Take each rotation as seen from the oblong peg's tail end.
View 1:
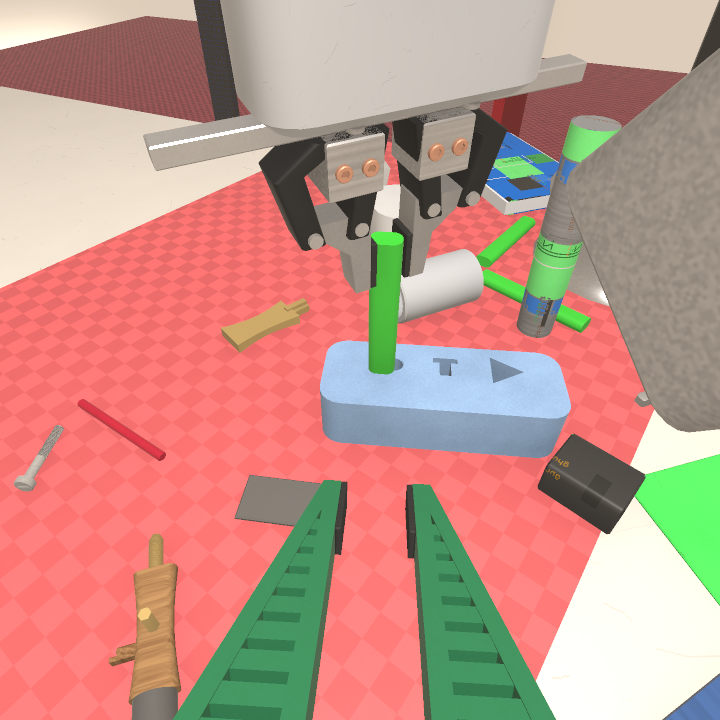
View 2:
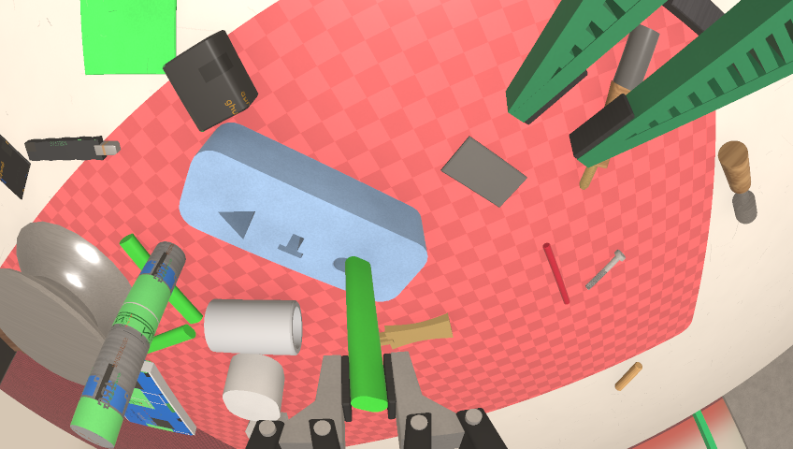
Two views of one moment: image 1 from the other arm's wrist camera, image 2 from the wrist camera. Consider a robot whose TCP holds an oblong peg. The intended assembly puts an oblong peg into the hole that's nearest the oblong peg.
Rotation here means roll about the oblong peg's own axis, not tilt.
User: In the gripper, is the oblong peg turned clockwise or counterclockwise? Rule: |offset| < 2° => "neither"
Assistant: Clockwise

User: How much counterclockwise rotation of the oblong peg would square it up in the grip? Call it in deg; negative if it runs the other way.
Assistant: +31

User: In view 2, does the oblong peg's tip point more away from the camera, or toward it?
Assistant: Away
